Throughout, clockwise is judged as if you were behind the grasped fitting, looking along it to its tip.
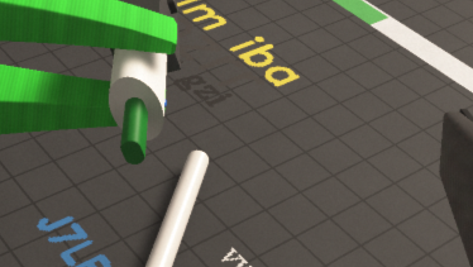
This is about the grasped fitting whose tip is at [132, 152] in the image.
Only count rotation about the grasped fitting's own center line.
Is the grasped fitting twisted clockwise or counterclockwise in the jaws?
Clockwise
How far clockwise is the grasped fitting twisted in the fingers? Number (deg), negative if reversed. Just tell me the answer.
+25
